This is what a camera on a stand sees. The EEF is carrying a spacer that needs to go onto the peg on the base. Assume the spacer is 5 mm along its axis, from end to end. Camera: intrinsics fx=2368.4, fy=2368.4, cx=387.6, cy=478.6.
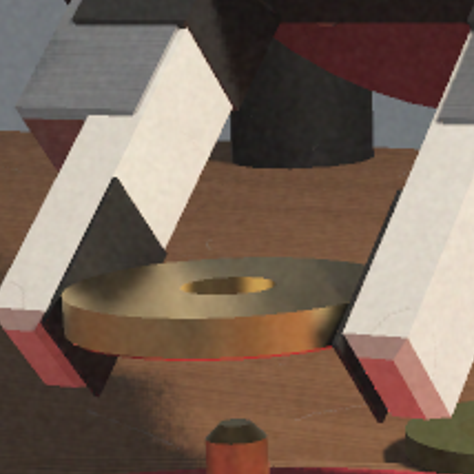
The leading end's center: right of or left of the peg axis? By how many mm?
0.0 mm

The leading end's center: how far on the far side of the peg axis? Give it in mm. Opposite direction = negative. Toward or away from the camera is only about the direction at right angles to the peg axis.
0.0

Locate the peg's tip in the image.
(235, 422)

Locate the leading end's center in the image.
(230, 326)

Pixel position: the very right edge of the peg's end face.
(251, 421)

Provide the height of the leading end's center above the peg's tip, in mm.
11.2 mm

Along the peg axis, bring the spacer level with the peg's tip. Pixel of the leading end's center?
(235, 422)

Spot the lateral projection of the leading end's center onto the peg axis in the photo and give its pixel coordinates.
(230, 326)
